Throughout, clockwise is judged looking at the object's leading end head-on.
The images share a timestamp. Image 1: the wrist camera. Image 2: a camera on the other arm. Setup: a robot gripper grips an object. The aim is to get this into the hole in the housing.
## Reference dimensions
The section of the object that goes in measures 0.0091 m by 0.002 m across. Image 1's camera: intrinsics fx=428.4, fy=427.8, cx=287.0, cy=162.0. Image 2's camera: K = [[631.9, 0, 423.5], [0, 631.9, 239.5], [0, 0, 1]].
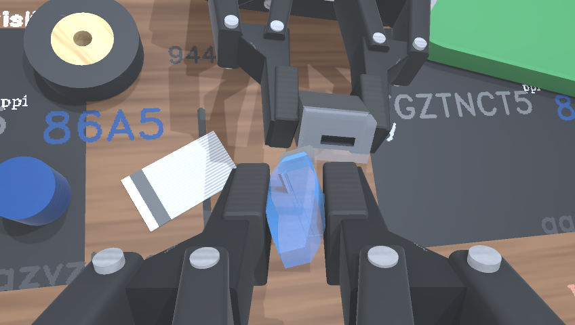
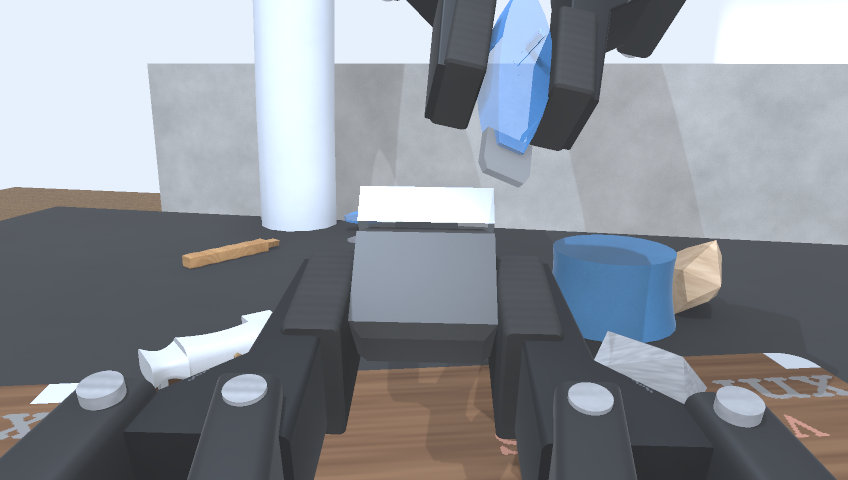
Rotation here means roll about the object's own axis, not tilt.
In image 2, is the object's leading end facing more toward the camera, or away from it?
Toward
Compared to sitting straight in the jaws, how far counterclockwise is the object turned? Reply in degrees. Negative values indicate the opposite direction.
-17
